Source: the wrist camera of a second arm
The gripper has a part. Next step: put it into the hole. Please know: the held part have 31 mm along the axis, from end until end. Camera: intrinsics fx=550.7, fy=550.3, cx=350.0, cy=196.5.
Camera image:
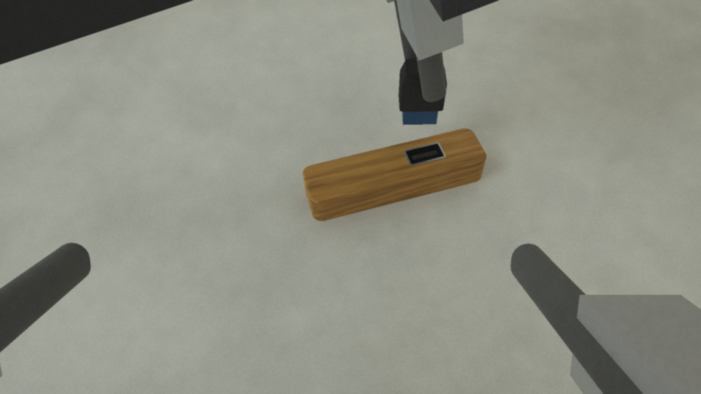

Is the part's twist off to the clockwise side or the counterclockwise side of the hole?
clockwise
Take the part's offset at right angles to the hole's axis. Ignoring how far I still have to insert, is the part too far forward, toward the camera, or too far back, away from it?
It's too far back.
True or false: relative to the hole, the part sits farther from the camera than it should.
True
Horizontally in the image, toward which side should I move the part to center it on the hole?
The right.
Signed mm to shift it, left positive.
-4.2 mm
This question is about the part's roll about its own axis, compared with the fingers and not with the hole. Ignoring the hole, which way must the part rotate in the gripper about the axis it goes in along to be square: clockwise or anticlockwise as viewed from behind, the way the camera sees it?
anticlockwise
